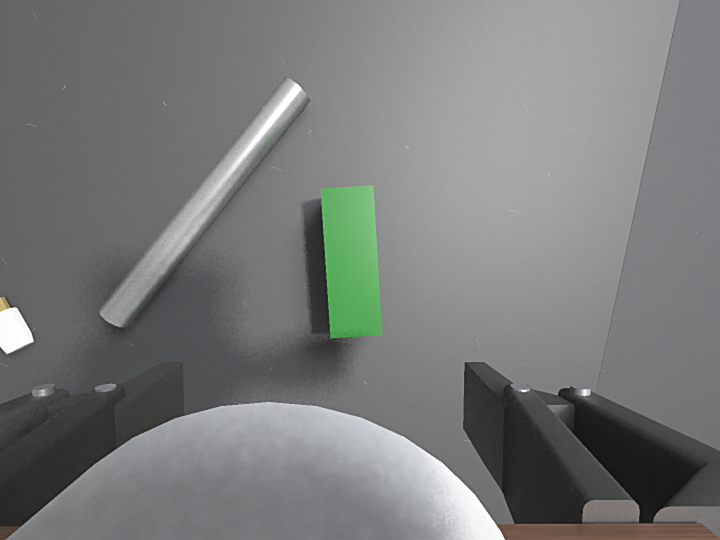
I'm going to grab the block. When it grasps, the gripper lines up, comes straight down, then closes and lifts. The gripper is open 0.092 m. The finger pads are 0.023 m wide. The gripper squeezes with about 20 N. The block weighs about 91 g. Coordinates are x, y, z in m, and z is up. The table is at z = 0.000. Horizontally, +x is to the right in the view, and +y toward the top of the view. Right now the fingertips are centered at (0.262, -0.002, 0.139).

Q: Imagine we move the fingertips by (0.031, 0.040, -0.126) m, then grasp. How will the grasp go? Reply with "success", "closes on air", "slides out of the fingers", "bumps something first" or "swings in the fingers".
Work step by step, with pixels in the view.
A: Open fingertips: (314, 259) and (459, 260)
Their height above the table: 0.013 m
Way in: clear.
The fingers overlap it by 0.027 m from their tips.
Width at the pads: 0.029 m
Once gripped, the pads press on it head-on.
Weight: about 91 g
Center of mass: (352, 261), 0.001 m horizontally from the middle of where it's gripped
The pads can hold that.
Answer: success

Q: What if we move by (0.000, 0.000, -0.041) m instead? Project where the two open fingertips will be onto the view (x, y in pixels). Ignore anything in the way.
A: (223, 360) and (438, 360)

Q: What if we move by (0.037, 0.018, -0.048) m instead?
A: (310, 316) and (517, 316)

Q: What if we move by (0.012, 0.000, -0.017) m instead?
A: (236, 379) and (485, 379)

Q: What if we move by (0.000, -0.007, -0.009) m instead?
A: (194, 405) and (456, 405)

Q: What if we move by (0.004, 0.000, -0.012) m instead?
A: (208, 383) and (464, 383)

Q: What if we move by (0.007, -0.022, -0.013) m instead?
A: (219, 442) and (471, 442)

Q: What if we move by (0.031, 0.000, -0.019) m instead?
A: (288, 376) and (531, 376)

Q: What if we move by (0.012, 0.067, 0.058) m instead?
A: (100, 146) and (624, 149)
